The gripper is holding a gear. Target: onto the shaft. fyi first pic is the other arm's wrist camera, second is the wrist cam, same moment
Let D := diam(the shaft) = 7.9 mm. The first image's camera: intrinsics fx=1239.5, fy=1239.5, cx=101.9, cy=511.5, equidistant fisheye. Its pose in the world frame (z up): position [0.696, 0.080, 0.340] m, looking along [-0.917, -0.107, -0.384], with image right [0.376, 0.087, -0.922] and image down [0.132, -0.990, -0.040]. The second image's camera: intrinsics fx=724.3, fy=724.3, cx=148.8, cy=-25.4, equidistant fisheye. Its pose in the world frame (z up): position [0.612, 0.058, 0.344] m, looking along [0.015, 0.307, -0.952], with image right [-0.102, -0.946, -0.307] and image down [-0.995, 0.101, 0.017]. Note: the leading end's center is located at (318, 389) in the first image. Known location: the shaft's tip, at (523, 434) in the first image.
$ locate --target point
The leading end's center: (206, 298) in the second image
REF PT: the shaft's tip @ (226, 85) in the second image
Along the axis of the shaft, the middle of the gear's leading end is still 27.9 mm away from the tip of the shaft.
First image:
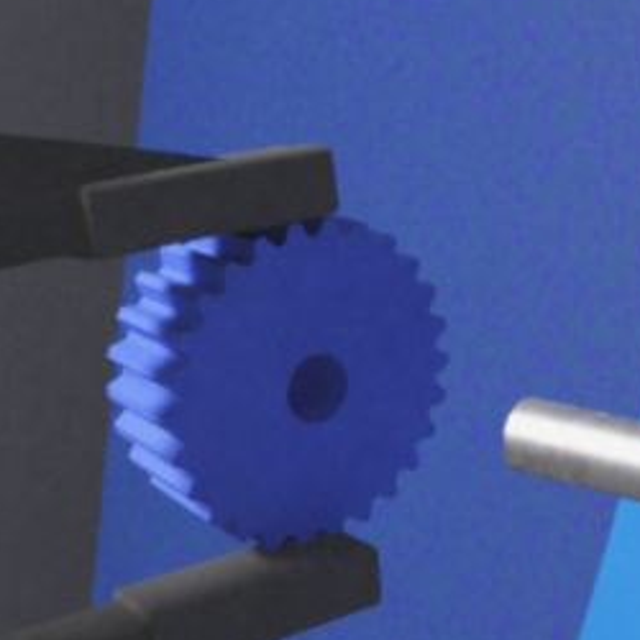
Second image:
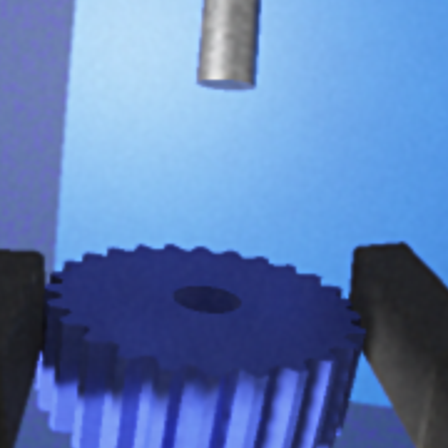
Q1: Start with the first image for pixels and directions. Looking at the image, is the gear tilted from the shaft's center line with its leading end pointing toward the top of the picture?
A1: No

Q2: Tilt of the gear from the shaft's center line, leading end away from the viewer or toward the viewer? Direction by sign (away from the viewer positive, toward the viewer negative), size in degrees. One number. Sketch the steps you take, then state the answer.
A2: Leading end at (318, 389)
10 mm back along its center line: (272, 368)
If it were straight, that would be at (254, 375)
The difference has a component of 13.5 px away from the viewer
At about 5.18 px/mm, that's 13.5 / 5.18 = 2.6 mm
Its tail end leans asin(2.6 / 10) = 15° that way, so its leading end points toward the viewer
Answer: -15
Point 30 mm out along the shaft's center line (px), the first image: (304, 386)
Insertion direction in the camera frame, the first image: [0.66, 0.23, -0.71]
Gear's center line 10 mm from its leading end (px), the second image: (196, 365)
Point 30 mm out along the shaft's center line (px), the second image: (205, 314)
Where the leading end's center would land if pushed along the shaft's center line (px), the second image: (225, 85)
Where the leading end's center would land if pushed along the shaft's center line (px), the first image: (523, 434)
